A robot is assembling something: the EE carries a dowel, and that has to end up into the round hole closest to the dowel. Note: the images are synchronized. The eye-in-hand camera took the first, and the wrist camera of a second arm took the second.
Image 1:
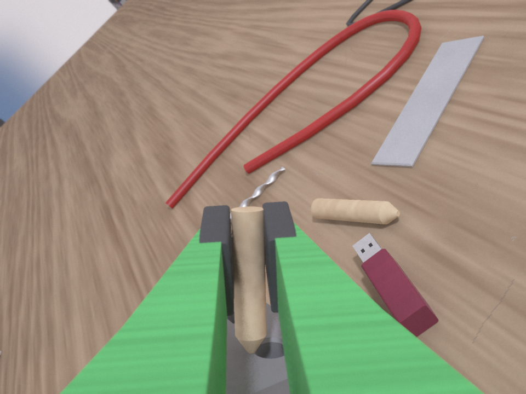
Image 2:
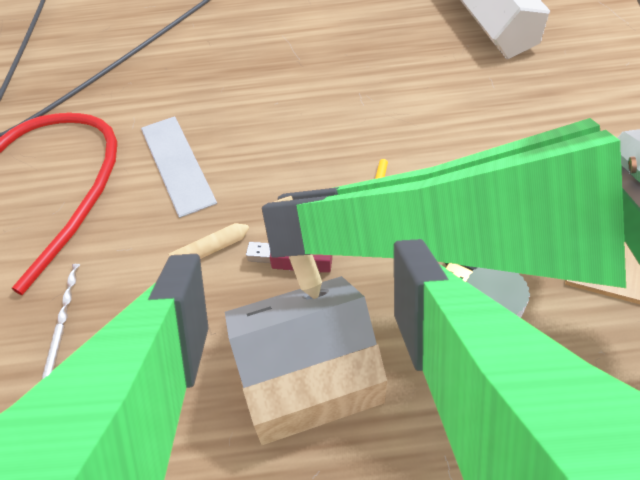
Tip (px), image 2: (315, 297)

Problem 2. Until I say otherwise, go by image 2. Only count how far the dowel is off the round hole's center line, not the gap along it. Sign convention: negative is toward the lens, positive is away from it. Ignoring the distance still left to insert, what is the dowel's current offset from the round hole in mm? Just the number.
-6.2

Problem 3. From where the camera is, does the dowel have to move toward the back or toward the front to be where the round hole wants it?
back
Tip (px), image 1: (251, 351)
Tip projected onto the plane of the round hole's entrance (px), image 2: (316, 298)
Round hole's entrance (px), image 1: (271, 347)

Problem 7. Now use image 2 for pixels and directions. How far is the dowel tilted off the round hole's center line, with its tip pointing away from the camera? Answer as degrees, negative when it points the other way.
-3

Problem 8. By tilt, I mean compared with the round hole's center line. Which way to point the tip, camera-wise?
Away from the camera.
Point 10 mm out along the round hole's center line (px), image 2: (309, 271)

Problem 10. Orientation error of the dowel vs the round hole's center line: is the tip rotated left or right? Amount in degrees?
5° right

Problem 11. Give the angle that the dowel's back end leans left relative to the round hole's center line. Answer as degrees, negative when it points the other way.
5
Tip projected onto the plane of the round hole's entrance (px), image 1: (251, 352)
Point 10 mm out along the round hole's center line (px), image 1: (270, 316)
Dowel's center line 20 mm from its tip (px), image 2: (299, 251)
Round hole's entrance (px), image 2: (315, 293)
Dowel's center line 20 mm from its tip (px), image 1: (249, 285)

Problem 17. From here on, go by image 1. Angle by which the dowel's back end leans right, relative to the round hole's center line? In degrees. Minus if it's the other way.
1
